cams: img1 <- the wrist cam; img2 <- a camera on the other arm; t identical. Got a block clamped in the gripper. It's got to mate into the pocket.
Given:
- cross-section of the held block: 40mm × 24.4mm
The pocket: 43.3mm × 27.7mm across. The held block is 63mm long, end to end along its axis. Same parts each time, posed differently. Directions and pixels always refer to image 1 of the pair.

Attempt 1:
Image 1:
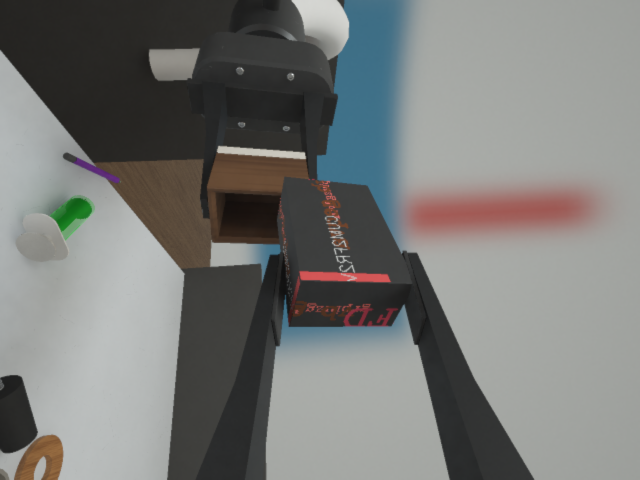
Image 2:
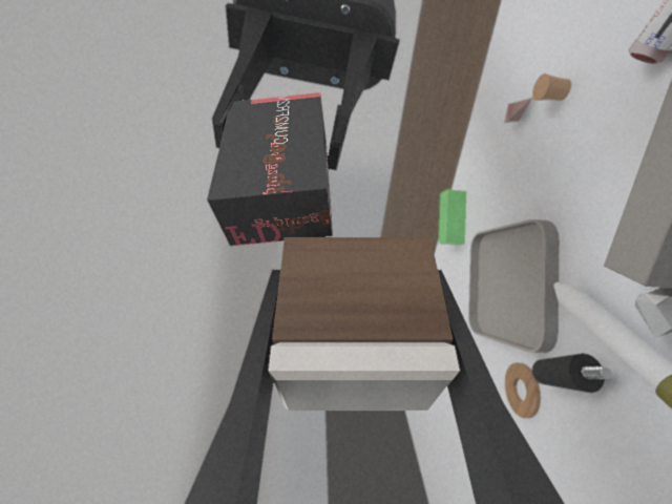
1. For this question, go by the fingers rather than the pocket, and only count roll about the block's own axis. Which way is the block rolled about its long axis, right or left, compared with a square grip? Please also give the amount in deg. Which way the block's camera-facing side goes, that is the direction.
13° right
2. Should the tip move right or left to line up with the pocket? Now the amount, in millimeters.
31.4 mm left
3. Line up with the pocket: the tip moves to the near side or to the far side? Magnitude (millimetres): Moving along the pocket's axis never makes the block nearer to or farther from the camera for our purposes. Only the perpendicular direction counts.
13.4 mm to the far side
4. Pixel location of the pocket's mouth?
(259, 219)
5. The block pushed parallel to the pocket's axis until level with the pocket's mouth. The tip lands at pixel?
(319, 194)
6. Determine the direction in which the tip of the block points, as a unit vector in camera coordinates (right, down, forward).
[-0.16, -0.65, 0.74]

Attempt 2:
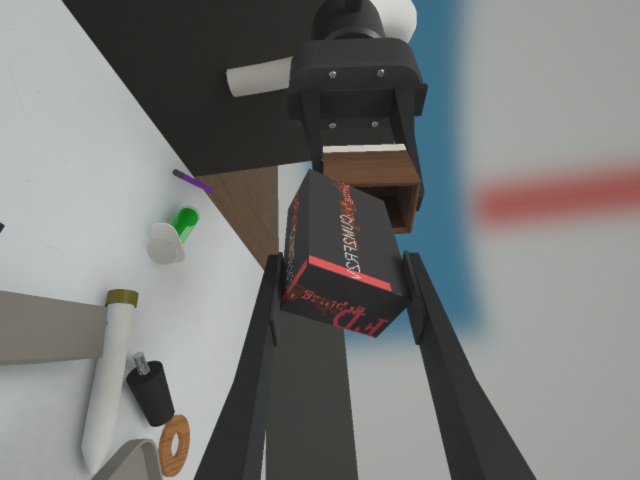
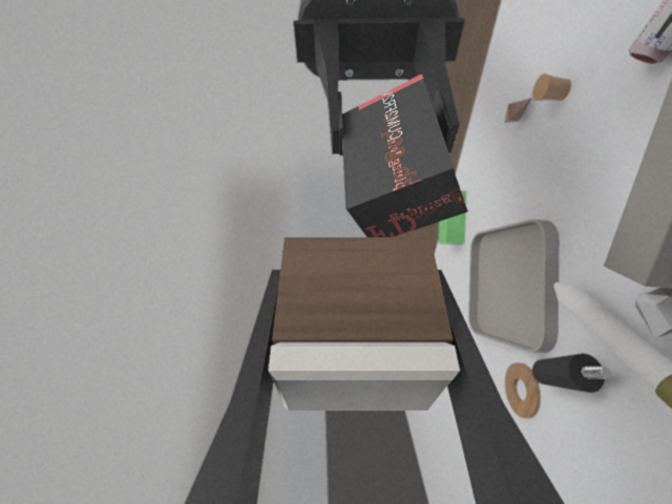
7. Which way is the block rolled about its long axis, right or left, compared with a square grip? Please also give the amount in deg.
27° right
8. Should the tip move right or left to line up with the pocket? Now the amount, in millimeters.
17.2 mm right
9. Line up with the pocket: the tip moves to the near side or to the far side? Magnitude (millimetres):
17.1 mm to the far side
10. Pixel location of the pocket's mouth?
(370, 210)
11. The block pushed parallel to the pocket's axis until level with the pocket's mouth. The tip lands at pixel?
(334, 188)
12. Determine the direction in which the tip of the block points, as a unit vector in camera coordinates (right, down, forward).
[-0.02, -0.63, 0.78]
